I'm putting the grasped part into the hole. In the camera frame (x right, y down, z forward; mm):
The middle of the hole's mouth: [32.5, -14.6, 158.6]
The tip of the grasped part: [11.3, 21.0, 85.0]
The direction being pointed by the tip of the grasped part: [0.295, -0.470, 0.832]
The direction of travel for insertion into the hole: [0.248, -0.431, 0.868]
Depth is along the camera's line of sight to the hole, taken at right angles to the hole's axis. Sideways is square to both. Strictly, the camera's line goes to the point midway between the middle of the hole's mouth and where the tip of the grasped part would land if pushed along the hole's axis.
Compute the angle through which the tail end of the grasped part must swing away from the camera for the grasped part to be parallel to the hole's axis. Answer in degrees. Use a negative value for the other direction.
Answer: -3

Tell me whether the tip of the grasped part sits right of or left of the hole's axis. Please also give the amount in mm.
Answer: 0 mm

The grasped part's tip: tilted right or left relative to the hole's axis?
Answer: Right

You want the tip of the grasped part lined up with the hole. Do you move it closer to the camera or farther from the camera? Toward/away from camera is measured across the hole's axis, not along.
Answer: Farther
